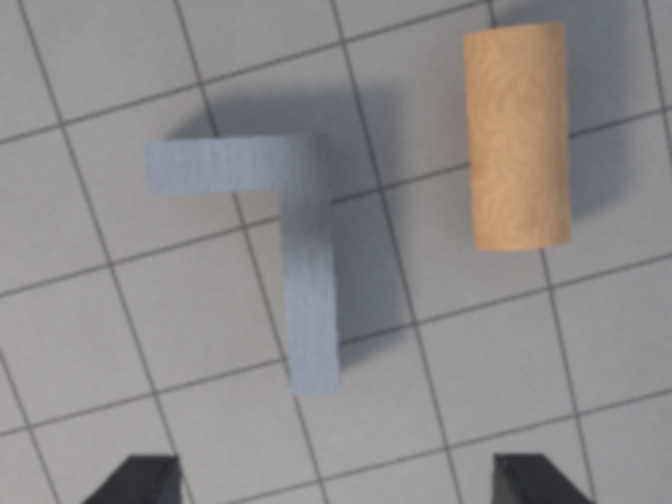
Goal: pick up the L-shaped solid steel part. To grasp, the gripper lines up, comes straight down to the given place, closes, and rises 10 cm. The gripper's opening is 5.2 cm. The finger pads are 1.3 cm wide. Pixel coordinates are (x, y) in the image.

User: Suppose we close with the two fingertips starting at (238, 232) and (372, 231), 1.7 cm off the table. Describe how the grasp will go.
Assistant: It's held firmly, and lifts cleanly.
